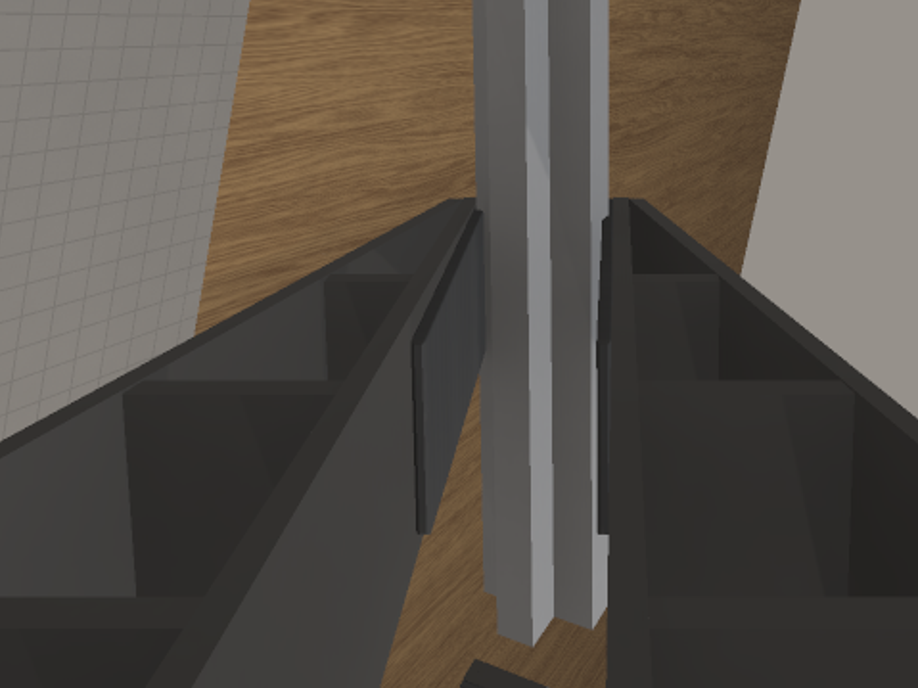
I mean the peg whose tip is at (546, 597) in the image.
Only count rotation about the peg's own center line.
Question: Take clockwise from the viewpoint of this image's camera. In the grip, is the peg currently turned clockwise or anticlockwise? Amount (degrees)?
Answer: 24° clockwise
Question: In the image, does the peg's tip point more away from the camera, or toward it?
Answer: away
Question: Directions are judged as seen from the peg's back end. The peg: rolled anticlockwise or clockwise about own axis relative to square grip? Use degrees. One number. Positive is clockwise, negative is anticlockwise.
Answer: 24
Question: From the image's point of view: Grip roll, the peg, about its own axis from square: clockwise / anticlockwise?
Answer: clockwise
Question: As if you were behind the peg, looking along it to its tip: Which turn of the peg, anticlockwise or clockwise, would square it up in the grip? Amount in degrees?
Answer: 24° anticlockwise
